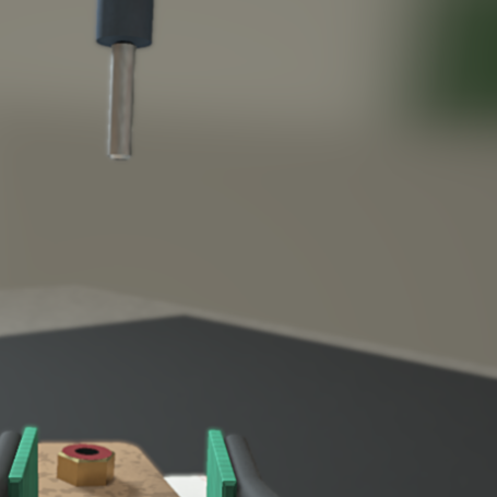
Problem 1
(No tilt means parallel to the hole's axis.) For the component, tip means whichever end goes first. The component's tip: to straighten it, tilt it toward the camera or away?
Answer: Away, by 5°.
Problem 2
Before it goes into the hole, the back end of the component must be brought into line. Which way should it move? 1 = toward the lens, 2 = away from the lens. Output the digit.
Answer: 1
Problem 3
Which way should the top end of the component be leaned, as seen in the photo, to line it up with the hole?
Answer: Right
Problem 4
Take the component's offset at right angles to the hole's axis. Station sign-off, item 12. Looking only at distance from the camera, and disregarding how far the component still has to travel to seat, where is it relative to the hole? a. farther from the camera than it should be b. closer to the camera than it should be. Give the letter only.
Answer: b
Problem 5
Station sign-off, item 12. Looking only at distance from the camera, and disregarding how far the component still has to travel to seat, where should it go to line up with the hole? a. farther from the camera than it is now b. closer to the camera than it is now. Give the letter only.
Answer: a
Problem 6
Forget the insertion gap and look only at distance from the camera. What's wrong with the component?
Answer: Too close to the camera.
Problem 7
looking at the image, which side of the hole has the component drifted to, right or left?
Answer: right
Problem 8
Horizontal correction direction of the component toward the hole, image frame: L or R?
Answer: L
